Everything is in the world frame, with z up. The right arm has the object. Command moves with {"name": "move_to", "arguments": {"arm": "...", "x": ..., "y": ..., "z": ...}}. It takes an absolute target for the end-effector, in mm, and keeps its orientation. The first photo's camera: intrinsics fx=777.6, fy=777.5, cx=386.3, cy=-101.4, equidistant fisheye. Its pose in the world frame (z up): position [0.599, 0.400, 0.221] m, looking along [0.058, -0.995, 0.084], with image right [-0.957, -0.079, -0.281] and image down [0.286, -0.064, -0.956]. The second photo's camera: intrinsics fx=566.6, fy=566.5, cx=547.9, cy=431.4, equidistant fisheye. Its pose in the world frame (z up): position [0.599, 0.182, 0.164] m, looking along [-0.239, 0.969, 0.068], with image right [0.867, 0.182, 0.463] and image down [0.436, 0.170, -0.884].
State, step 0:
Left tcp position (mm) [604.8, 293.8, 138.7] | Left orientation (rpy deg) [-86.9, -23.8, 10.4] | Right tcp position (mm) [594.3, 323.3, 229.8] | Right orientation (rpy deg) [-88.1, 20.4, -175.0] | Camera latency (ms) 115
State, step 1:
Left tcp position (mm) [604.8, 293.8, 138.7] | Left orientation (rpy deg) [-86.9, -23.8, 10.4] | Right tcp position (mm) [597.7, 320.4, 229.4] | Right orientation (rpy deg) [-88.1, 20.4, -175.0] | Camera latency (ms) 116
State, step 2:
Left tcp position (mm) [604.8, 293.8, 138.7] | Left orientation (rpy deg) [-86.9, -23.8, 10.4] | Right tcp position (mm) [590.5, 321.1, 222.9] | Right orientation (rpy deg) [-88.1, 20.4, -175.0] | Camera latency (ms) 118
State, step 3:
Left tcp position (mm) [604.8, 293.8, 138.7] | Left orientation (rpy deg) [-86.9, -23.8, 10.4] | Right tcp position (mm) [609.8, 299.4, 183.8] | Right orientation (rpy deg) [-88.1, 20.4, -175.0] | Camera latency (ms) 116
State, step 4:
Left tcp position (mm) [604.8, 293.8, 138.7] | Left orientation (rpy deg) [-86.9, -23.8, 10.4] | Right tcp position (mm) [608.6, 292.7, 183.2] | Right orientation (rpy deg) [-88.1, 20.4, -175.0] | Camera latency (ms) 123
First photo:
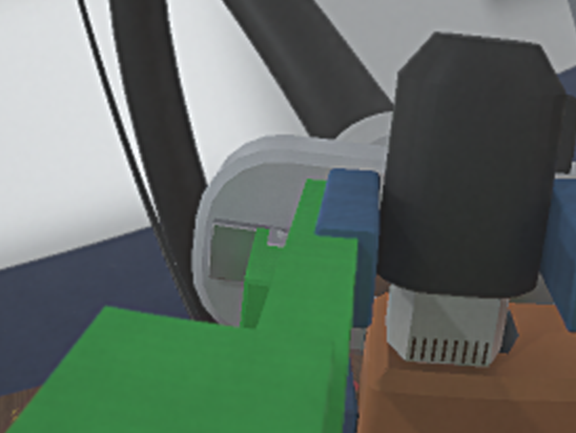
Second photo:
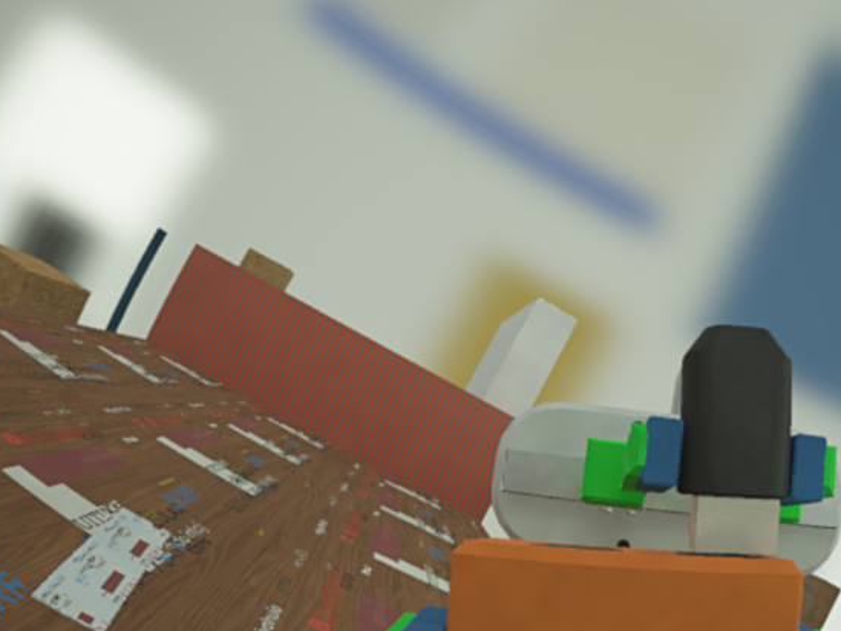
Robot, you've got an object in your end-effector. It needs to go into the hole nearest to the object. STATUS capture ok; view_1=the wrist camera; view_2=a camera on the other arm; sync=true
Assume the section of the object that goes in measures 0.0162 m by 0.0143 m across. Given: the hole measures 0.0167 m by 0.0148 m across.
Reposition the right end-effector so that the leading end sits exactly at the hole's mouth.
{"name": "move_to", "arguments": {"arm": "right", "x": 606.0, "y": 285.7, "z": 181.2}}
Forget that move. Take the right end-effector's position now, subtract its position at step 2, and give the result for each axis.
[18.1, -28.4, -39.7]
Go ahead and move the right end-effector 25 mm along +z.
{"name": "move_to", "arguments": {"arm": "right", "x": 608.6, "y": 292.7, "z": 208.2}}
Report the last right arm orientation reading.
[-88.1, 20.4, -175.0]
